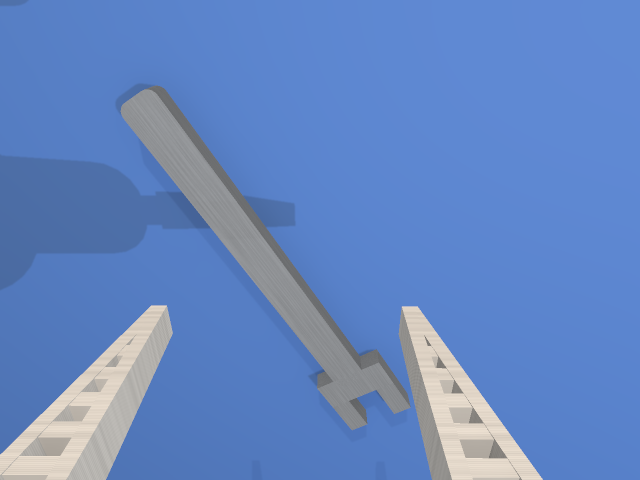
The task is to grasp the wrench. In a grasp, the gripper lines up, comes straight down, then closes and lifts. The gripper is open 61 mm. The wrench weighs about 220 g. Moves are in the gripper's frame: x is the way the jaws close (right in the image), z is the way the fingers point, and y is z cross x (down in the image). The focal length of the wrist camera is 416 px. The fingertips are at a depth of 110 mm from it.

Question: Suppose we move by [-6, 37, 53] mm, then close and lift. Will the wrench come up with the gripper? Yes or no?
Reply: No

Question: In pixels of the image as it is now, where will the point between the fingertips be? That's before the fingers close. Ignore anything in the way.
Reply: [285, 310]

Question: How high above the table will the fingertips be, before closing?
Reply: 12 mm

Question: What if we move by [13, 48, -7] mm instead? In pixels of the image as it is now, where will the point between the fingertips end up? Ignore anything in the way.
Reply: [333, 458]

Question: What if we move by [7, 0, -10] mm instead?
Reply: [310, 345]
